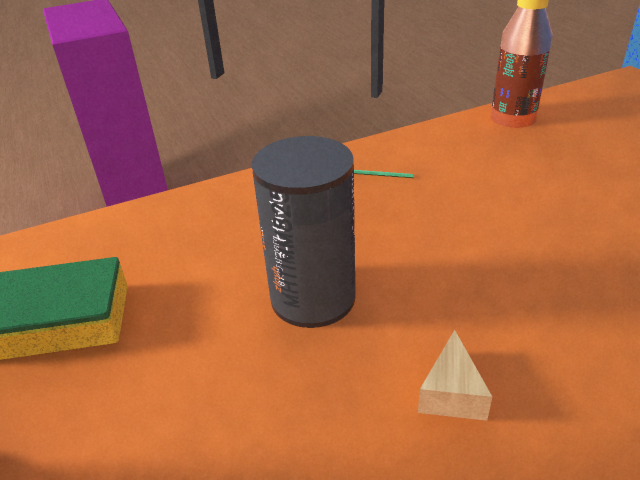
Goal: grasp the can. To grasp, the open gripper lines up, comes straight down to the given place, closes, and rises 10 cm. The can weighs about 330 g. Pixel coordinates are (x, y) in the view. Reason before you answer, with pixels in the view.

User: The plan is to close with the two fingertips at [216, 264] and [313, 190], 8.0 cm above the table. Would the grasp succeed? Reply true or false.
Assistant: Way in: a finger hits the can at [312, 136].
Answer: false
